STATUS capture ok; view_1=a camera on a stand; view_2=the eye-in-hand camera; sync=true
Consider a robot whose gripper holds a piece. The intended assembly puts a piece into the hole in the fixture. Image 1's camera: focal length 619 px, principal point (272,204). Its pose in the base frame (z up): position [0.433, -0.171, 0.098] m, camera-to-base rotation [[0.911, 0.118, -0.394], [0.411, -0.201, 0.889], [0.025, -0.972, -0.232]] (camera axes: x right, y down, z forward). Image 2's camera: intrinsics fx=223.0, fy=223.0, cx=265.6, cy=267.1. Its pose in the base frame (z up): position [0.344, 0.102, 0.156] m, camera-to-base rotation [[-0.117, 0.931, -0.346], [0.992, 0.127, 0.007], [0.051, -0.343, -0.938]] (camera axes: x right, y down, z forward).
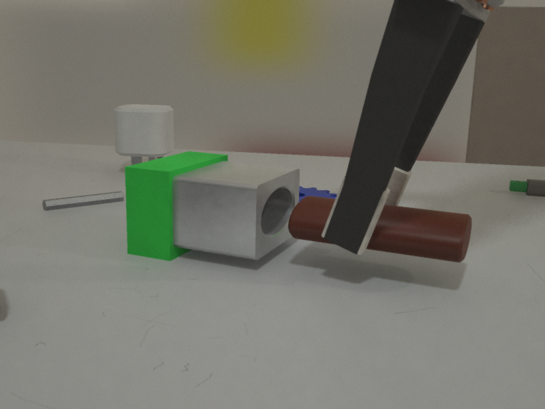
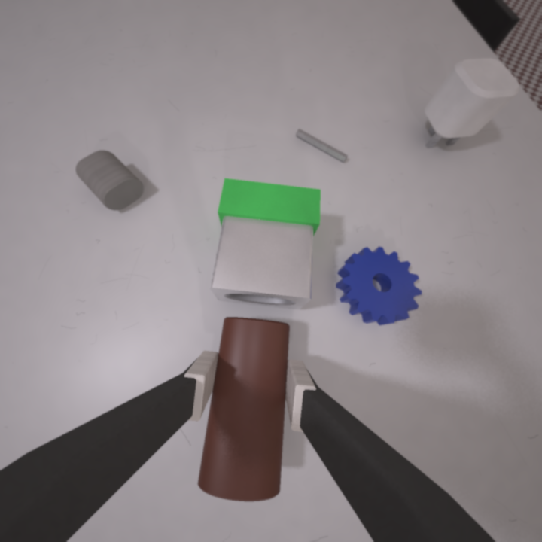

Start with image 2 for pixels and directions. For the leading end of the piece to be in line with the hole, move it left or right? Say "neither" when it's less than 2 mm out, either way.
neither
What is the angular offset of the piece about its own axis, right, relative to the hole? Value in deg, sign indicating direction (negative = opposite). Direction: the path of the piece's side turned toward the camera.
0
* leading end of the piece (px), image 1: (302,216)
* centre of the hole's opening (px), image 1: (279,211)
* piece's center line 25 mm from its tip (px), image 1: (351,223)
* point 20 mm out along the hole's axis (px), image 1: (317,216)
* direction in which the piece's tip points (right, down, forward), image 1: [-0.92, -0.12, 0.38]
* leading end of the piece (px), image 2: (257,320)
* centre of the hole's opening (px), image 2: (259,299)
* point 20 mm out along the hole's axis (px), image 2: (255,334)
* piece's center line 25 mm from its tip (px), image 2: (252,366)
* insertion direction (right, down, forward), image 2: [0.10, -0.93, 0.35]
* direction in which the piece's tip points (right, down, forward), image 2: [0.10, -0.93, 0.34]
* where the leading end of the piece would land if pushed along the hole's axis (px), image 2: (259,300)
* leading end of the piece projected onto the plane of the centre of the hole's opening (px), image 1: (278,213)
